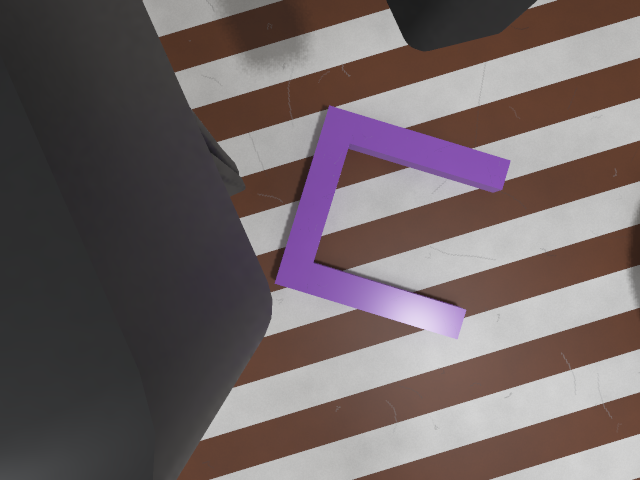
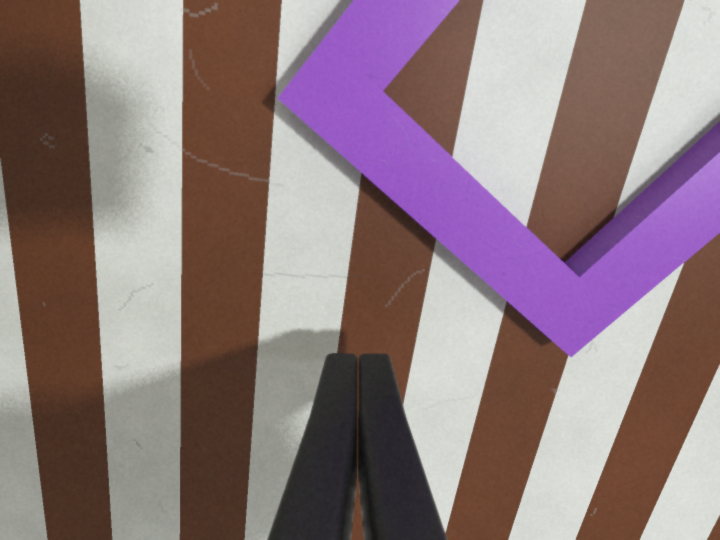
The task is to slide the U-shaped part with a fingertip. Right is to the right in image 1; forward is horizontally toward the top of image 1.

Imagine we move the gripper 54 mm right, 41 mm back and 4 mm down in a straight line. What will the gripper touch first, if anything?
Nothing
